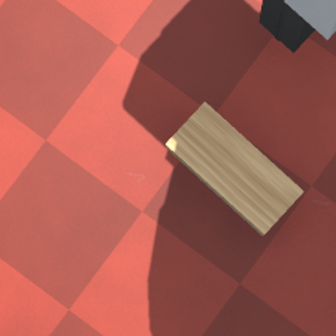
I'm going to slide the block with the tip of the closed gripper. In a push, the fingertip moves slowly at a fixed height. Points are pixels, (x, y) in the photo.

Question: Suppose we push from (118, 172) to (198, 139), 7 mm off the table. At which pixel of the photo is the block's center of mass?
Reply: (234, 169)

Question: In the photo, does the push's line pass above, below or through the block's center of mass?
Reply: Above it

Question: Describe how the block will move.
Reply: It slides, and turns clockwise by about 40° (seen from above).
